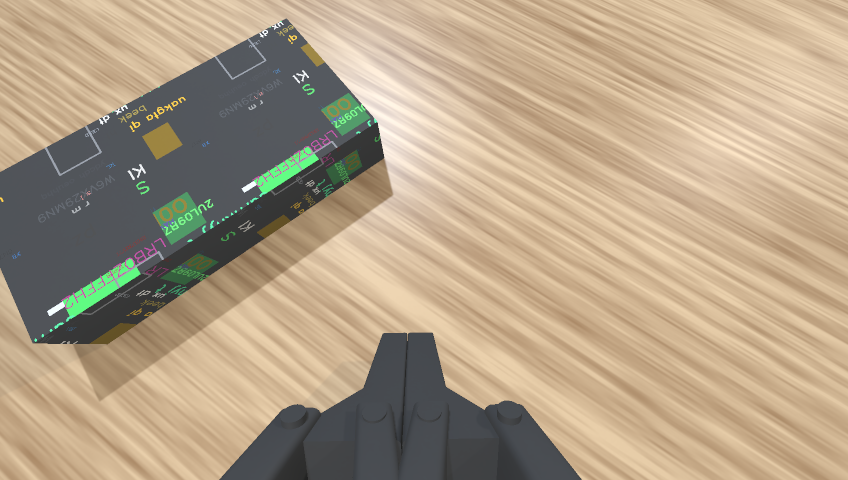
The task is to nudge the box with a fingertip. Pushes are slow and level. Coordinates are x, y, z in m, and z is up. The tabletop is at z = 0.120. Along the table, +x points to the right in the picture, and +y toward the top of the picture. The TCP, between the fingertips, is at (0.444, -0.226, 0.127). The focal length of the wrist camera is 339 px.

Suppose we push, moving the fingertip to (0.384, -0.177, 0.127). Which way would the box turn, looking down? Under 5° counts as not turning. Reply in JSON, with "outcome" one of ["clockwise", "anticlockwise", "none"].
{"outcome": "none"}
